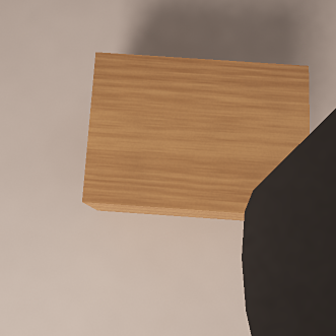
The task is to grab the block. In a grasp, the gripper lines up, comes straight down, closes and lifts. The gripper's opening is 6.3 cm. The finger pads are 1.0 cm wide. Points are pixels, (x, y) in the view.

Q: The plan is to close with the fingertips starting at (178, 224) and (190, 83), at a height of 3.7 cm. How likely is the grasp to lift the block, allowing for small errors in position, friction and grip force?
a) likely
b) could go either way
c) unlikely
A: a
